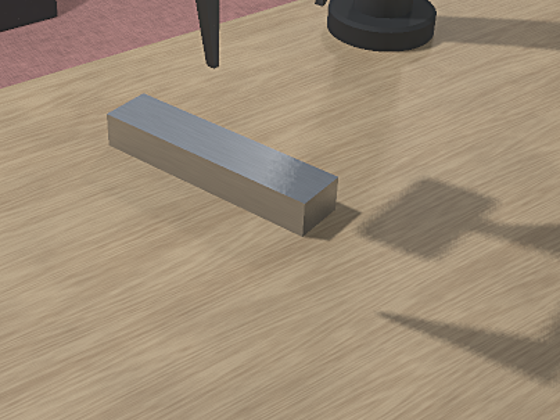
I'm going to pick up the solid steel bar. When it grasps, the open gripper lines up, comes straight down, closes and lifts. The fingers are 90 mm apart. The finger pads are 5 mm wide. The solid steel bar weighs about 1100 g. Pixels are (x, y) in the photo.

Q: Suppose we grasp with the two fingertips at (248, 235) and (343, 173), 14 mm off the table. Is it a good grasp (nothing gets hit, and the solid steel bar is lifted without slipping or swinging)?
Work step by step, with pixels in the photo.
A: Way in: clear.
The fingers overlap it by 11 mm from their tips.
Width at the pads: 36 mm
Once gripped, the pads press on it head-on.
Weight: about 1100 g
Center of mass: (217, 160), 69 mm horizontally from the middle of where it's gripped
That's more twist than the pads can resist.
Answer: No
